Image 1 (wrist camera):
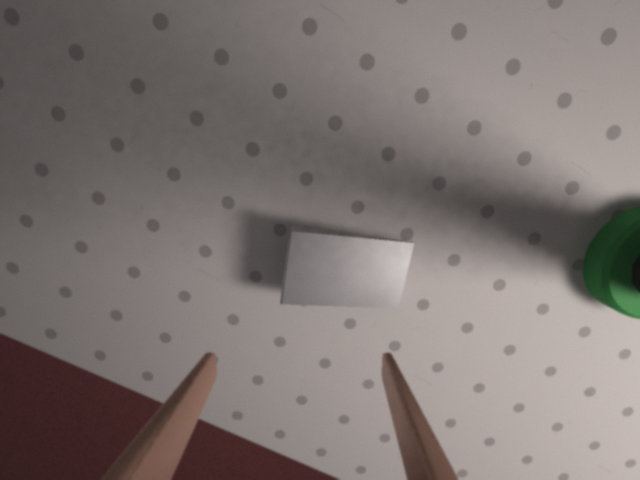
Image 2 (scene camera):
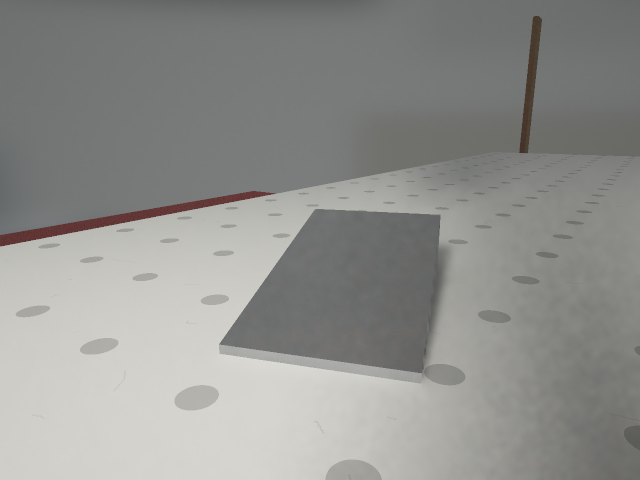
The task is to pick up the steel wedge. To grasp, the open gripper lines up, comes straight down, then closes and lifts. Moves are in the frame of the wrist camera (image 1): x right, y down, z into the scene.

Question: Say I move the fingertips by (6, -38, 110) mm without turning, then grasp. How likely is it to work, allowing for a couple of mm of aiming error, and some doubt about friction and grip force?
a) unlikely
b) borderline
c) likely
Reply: a

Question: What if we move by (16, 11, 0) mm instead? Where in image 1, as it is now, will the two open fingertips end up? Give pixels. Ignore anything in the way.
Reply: (255, 392) and (420, 392)
